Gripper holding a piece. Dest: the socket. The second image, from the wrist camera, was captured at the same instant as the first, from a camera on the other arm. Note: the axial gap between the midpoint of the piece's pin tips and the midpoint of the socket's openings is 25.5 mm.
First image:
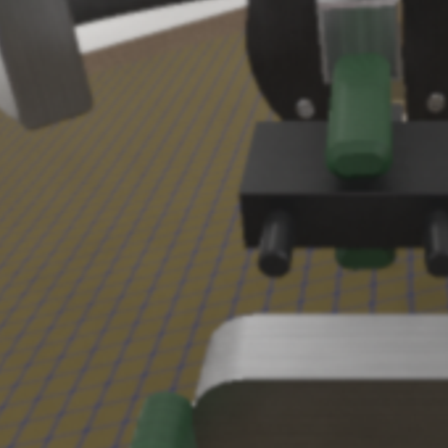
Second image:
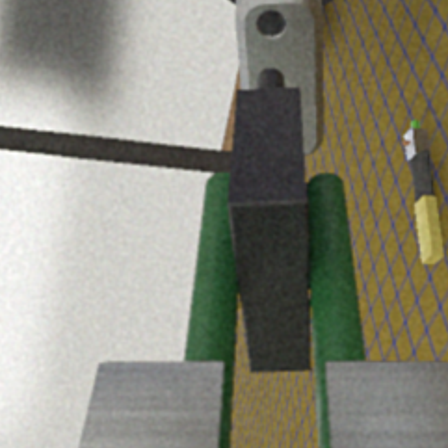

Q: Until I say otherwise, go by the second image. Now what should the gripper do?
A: It's lined up and straight, so slide it straight in.
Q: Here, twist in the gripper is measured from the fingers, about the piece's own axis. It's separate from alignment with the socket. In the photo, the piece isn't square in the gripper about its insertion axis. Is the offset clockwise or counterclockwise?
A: Counterclockwise
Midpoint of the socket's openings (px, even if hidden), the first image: (357, 355)
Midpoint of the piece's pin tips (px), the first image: (358, 265)
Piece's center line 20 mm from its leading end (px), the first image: (359, 210)
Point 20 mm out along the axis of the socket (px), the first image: (359, 283)
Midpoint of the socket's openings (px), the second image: (274, 75)
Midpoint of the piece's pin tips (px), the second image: (274, 133)
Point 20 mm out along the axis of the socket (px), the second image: (274, 120)
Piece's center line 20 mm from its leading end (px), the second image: (274, 191)
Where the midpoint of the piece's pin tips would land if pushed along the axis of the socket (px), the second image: (274, 74)
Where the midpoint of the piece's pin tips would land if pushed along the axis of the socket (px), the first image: (355, 354)
